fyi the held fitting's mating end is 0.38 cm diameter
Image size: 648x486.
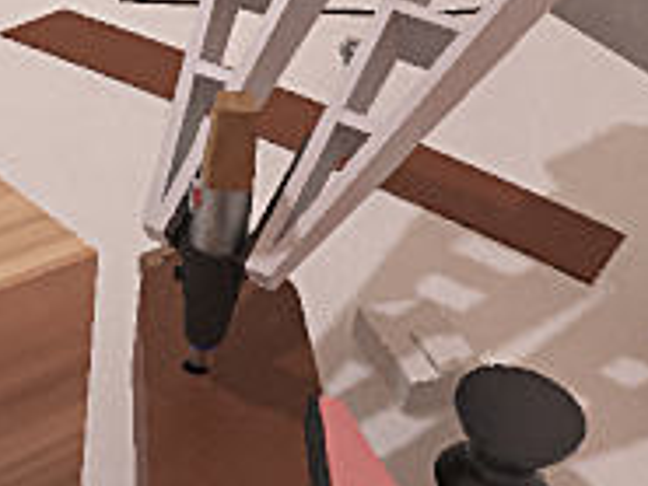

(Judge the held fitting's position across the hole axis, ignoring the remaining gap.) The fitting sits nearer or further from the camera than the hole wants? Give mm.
Further, 1.5 mm.
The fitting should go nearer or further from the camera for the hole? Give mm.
Nearer, 1.5 mm.
